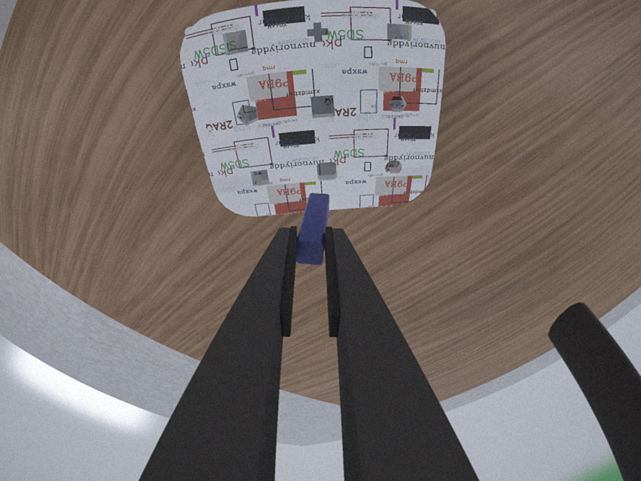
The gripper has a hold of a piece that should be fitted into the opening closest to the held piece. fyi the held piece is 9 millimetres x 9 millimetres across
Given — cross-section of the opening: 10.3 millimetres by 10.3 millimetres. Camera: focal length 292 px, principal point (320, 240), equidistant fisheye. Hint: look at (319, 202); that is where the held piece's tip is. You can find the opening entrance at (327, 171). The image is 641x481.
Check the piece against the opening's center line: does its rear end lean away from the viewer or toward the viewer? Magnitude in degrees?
Toward, 11 degrees

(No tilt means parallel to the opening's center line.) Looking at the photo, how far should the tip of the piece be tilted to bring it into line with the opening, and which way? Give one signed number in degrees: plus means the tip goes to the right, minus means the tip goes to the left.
-6°

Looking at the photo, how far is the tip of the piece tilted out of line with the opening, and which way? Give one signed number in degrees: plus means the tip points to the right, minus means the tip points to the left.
6°
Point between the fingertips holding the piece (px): (311, 236)
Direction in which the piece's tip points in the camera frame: [0.08, -0.53, 0.84]

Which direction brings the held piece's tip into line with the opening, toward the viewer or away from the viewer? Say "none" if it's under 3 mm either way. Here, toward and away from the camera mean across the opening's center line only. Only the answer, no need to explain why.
none

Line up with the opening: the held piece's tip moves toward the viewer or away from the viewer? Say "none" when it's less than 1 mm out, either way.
none
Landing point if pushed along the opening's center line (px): (316, 172)
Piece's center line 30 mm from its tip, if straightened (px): (322, 250)

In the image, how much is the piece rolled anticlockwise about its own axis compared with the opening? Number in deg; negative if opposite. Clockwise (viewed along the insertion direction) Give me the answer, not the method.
-5
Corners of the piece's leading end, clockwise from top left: (309, 192), (329, 193), (328, 212), (309, 211)
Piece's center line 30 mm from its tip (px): (312, 238)
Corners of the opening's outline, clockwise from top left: (316, 163), (336, 162), (337, 179), (317, 180)
